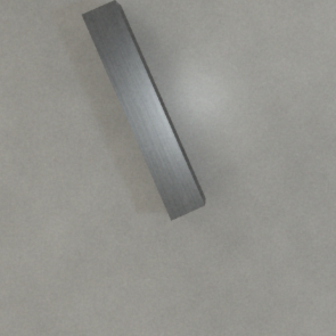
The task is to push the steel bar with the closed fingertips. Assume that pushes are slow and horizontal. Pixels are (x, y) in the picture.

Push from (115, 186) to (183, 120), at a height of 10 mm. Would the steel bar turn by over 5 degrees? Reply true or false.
true
